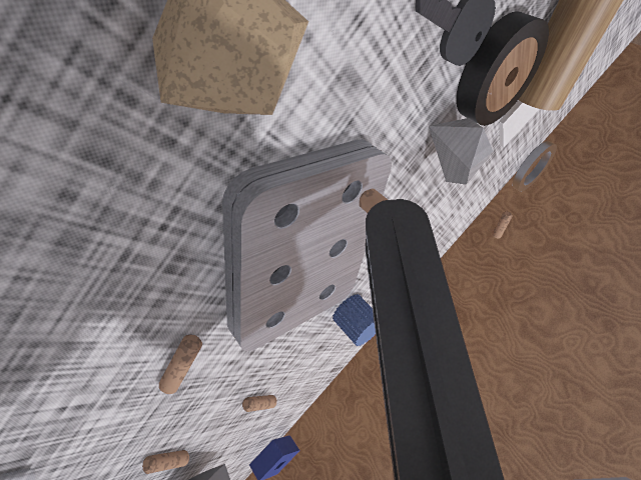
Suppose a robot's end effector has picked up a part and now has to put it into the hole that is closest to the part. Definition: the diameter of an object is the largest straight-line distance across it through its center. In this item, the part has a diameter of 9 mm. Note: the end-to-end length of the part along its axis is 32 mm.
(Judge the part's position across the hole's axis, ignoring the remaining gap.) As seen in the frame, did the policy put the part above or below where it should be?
Above
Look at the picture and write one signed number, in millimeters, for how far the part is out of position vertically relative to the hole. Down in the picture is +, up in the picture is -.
-2 mm
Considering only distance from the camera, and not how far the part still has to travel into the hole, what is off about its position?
It is too close to the camera
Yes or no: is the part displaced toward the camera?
Yes
